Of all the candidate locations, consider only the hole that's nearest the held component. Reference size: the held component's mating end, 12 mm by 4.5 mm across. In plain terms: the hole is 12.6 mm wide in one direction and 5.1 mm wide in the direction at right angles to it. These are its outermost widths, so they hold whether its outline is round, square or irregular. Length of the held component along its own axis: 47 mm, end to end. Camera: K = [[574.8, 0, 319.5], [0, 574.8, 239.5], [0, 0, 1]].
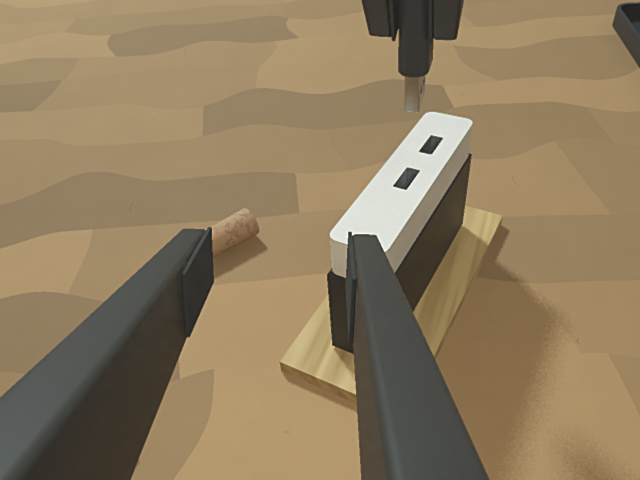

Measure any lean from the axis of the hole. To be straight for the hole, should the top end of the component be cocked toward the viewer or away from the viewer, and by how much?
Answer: Away from the viewer, 2°
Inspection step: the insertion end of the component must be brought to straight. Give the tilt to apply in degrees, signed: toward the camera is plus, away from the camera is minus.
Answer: 2°
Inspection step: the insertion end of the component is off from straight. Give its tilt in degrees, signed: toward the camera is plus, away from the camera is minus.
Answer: -2°
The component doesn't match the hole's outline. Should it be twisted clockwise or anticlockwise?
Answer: clockwise
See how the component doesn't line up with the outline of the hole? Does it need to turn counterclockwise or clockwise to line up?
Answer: clockwise
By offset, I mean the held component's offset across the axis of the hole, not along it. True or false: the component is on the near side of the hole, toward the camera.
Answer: False
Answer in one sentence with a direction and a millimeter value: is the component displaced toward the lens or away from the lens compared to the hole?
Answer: It is displaced 4.2 mm away from the lens.
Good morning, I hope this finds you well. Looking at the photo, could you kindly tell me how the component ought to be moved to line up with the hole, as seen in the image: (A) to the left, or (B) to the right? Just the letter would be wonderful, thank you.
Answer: A
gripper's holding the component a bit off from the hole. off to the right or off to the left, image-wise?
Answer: to the right
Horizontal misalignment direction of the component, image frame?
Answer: right
